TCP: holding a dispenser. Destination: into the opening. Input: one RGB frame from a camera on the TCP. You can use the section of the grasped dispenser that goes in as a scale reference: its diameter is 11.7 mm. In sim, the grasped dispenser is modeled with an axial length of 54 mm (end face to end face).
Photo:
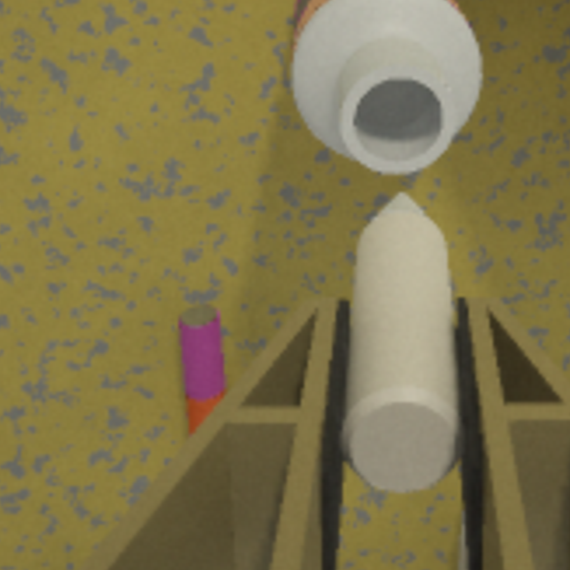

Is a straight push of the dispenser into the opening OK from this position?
No. Tilt the dispenser's rear end 5 degrees right and 2 degrees farther from the camera, pivoting on its tip. Shift the dispenser 2 mm right and 3 mm closer to the camera. Then slide it straight in.
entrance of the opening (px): (398, 120)
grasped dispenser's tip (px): (401, 199)
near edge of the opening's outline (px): (389, 79)
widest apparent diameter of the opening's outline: 90 px
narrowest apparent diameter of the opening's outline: 83 px
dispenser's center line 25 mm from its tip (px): (402, 287)
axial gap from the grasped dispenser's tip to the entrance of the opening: 23 mm
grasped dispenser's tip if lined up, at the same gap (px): (412, 177)
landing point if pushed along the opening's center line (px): (389, 140)
